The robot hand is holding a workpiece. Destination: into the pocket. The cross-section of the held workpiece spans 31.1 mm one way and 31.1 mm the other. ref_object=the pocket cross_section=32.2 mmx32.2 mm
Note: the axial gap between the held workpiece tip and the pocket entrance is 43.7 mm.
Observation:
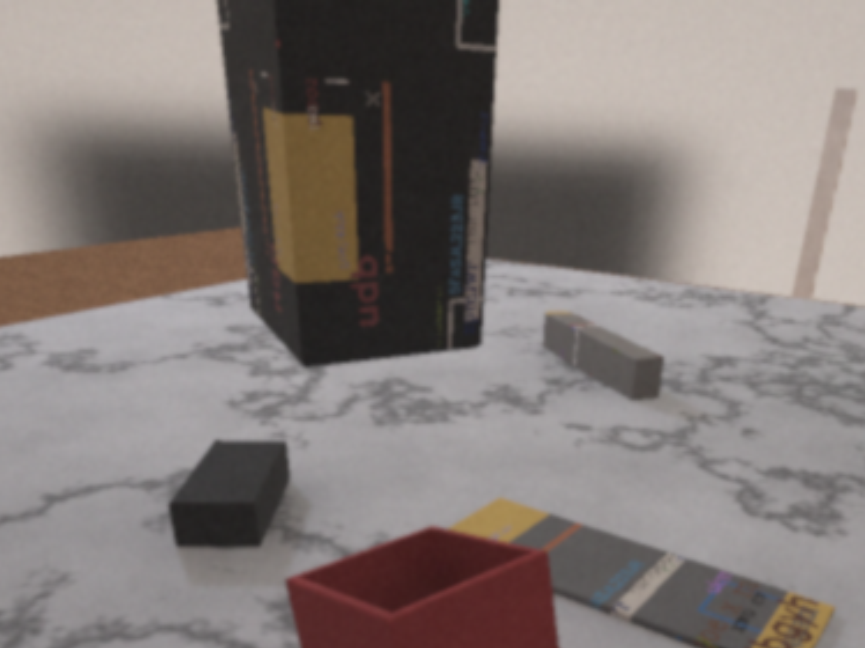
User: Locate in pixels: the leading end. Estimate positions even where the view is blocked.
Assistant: (362, 330)
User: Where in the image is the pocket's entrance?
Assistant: (414, 564)
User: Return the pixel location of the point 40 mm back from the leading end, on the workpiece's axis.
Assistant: (353, 64)
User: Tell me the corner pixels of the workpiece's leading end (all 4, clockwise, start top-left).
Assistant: (256, 313), (406, 301), (475, 348), (305, 367)
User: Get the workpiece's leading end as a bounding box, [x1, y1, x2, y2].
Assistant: [256, 301, 475, 367]
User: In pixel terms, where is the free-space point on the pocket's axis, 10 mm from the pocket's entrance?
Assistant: (405, 514)
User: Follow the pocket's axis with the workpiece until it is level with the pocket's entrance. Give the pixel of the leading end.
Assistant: (404, 561)
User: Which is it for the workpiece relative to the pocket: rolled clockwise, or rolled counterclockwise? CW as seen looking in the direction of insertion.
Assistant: clockwise
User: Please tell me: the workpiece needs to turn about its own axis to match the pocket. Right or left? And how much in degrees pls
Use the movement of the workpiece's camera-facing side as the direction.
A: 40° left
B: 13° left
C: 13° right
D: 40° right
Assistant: C
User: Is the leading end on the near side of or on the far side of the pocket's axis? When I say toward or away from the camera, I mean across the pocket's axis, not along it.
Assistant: far side
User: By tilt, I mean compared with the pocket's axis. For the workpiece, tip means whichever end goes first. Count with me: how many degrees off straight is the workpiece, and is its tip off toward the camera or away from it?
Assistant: 16 degrees, away from the camera.
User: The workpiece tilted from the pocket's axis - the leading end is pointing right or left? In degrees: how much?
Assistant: left, 8°
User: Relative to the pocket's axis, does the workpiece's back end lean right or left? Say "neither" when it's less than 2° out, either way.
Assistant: right
